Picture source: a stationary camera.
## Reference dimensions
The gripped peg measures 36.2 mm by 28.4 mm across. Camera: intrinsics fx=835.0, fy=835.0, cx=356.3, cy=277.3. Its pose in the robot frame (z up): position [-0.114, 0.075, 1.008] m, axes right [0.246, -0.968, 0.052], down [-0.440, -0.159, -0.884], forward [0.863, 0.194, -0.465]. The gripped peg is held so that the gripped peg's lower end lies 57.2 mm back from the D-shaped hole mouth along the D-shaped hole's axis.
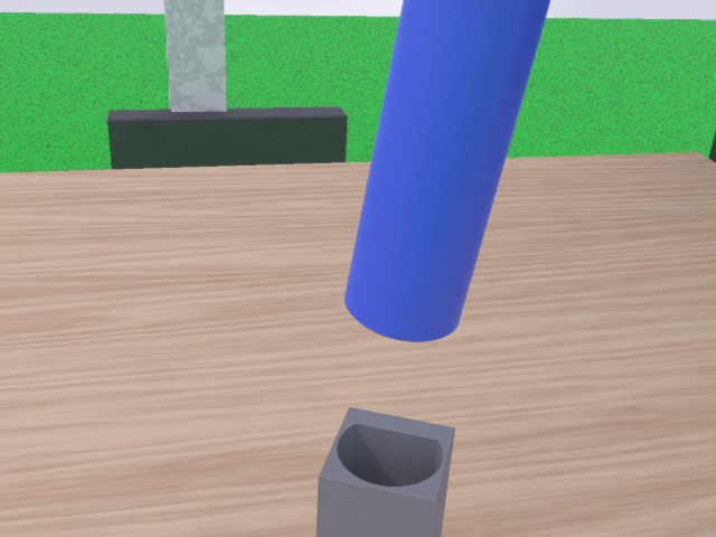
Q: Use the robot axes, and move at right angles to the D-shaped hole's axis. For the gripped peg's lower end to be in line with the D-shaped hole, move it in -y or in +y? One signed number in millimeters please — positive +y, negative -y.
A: 0
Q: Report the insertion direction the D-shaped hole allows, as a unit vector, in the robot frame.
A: [0.00, 0.00, -1.00]
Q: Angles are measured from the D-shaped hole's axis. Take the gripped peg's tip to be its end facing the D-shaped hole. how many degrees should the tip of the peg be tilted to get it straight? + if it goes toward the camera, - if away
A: +2°
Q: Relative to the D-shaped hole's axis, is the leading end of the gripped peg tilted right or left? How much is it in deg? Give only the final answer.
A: left, 7 degrees
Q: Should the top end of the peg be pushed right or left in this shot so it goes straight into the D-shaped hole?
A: Left.
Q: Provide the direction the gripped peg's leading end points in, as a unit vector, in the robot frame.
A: [0.01, 0.13, -0.99]
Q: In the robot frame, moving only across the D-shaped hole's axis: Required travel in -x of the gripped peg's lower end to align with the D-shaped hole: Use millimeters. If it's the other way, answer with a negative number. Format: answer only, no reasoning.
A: -3
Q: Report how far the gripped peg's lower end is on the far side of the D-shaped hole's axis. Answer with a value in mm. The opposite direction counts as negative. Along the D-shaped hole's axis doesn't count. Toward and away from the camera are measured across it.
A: -3
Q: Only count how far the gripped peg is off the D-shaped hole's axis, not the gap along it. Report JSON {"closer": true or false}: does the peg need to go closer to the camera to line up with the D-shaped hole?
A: {"closer": false}
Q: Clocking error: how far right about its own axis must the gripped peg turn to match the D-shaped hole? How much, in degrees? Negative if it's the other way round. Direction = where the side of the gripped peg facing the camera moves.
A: +26
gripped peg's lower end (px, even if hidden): (401,309)
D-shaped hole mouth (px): (390,450)
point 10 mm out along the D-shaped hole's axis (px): (392,426)
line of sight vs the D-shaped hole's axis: 51 degrees
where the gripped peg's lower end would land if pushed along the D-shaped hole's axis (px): (388,455)
